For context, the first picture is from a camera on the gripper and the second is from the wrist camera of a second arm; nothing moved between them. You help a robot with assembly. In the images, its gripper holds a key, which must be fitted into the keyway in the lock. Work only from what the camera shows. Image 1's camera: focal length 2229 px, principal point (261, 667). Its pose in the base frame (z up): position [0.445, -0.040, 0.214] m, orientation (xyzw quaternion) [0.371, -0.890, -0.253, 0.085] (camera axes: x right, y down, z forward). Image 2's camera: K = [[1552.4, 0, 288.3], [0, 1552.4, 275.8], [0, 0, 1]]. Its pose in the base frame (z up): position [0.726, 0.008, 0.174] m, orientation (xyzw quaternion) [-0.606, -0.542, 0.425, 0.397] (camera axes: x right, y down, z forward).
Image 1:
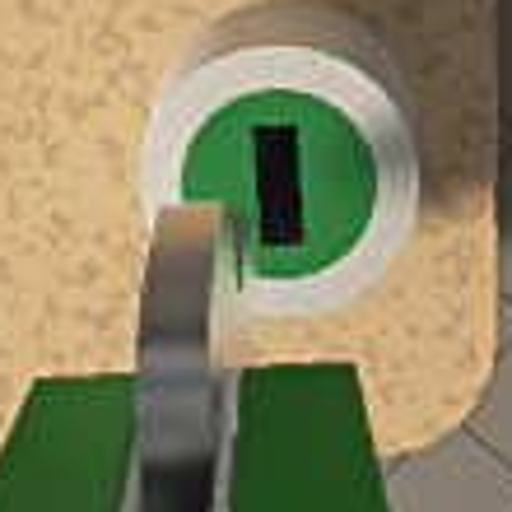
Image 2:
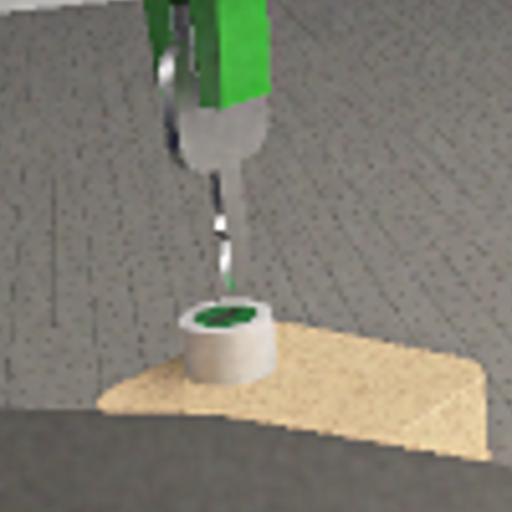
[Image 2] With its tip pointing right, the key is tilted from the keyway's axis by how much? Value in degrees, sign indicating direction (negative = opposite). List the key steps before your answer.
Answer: Tip at (236, 287)
30 mm back along its center line: (221, 151)
If it were straight, that would be at (222, 151)
The difference has a component of 1.2 px left
At about 4.82 px/mm, that's 1.2 / 4.82 = 0.2 mm
Its tail end leans asin(0.2 / 30) = 0° that way
Final answer: 0
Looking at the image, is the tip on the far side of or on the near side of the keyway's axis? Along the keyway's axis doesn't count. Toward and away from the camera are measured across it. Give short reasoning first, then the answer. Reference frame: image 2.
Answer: Image 2: tip at (236, 287), keyway at (225, 315)
Image 1: tip at (233, 234), keyway at (278, 186)
Let g be the gap along the axis, d the offset away from image 2's camera, and s the offset to the right in image 2
s ≈ 3.0 mm
In image 2 it looks 5.7 mm out along the axis: 0.94 g + 0.34 d = 5.7
In image 1 it looks -2.8 mm across the axis (right is positive): 0.78 d - 0.63 s = -2.8
Solving: g = 6.5 mm, d = -1.2 mm
Final answer: Near side
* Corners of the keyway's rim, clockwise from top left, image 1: (251, 126), (297, 123), (304, 244), (260, 246)
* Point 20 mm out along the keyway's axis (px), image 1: (269, 288)
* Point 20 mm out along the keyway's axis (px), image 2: (216, 227)
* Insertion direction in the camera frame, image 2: [0.08, 0.94, 0.32]
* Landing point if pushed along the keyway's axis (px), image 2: (239, 316)
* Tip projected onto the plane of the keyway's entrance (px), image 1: (237, 203)
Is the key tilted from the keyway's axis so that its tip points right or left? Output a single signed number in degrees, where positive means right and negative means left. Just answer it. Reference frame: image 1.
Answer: -1
